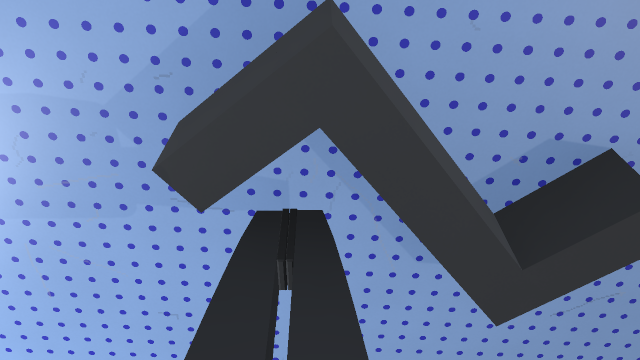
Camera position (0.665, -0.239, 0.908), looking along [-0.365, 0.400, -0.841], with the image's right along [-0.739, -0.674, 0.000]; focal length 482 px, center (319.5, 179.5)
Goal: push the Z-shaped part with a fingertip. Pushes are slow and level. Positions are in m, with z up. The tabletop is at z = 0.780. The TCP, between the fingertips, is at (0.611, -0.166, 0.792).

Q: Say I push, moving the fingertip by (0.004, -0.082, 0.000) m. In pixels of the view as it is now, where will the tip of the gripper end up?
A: (508, 7)

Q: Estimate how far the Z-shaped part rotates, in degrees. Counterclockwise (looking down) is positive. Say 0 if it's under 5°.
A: -44

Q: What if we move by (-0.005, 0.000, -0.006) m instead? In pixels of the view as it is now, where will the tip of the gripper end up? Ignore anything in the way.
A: (303, 219)

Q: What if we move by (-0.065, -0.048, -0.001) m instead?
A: (548, 241)
